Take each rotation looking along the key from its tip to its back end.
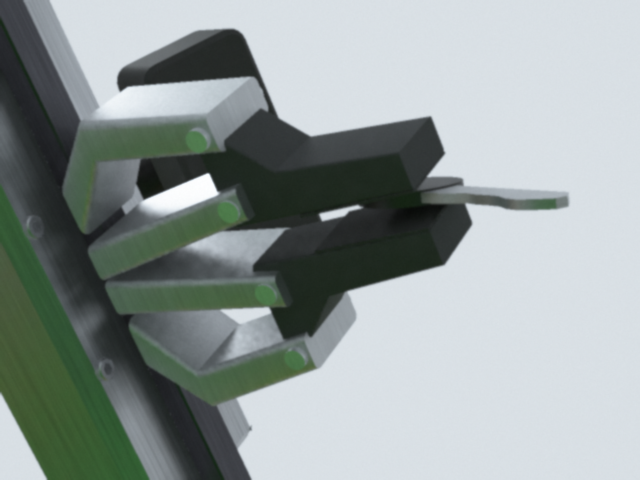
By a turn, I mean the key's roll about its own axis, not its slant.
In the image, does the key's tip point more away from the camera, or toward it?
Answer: toward
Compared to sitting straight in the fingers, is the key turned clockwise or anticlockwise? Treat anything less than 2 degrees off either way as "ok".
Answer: clockwise
